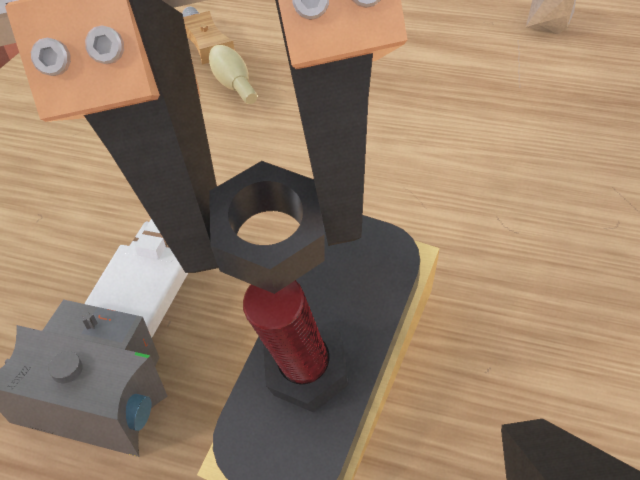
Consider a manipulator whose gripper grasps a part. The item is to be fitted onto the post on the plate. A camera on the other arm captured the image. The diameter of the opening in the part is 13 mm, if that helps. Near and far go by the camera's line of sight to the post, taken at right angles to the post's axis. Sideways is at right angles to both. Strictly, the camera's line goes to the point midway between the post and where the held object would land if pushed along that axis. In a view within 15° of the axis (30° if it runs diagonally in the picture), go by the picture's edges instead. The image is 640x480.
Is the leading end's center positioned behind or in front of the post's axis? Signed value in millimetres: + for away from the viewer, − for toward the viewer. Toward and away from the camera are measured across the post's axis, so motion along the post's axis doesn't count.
8.9
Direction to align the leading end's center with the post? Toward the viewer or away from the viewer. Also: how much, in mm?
Toward, 8.9 mm
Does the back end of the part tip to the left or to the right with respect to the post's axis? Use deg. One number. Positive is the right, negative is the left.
7
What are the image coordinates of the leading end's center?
(270, 240)
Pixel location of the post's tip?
(272, 299)
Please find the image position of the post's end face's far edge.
(261, 274)
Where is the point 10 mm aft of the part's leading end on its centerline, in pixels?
(265, 212)
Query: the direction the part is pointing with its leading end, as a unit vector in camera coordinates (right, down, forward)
[0.01, 0.49, 0.87]
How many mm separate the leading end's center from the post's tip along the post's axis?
5.0 mm
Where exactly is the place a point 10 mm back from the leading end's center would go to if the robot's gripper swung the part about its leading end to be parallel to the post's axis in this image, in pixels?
(258, 213)
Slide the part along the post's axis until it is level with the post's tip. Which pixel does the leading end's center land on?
(275, 252)
